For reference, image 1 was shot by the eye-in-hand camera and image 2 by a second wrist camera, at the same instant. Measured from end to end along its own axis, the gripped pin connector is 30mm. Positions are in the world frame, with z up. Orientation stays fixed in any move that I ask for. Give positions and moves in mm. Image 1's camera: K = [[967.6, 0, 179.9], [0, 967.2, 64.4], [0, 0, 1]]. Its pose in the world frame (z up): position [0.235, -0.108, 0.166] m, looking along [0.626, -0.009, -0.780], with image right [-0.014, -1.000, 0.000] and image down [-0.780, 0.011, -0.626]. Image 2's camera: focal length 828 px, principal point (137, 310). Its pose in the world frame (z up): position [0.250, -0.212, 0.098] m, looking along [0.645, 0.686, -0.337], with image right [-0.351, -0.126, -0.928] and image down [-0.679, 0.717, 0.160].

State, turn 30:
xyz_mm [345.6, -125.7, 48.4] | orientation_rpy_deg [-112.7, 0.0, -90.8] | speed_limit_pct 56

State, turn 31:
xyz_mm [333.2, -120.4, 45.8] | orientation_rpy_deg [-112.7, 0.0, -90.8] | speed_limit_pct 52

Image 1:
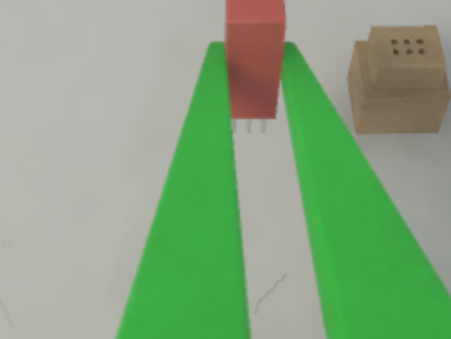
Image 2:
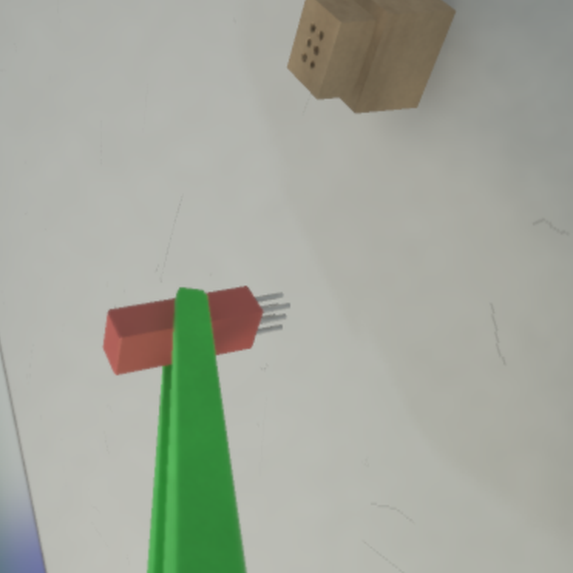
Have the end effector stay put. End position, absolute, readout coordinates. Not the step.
[333.2, -120.4, 45.8]

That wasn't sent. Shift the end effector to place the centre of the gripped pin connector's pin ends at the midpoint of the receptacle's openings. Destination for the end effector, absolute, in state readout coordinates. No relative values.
[358.5, -154.0, 36.1]

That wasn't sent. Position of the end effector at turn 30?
[345.6, -125.7, 48.4]

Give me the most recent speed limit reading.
52%
